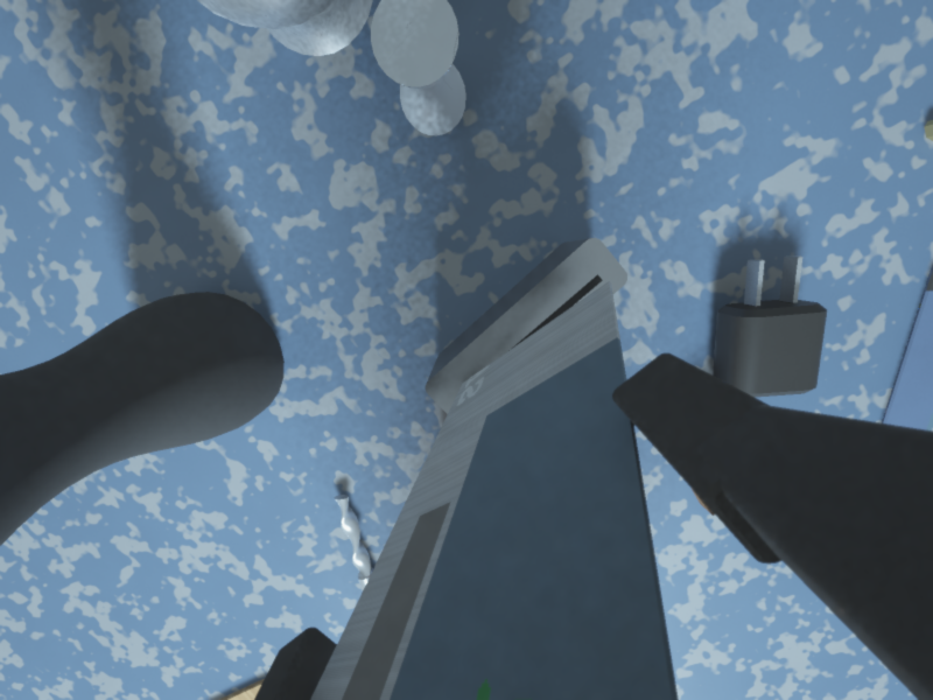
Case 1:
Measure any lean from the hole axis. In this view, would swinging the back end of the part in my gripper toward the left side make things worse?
Yes
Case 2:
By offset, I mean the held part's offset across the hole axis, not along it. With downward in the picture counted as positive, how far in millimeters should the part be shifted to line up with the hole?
+2 mm
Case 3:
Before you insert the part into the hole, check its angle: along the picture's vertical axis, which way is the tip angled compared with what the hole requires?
Up
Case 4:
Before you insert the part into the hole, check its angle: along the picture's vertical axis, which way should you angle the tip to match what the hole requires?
Down
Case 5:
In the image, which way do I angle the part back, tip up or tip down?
Tip down
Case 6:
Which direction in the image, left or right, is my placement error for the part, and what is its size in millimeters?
Left, 2 mm
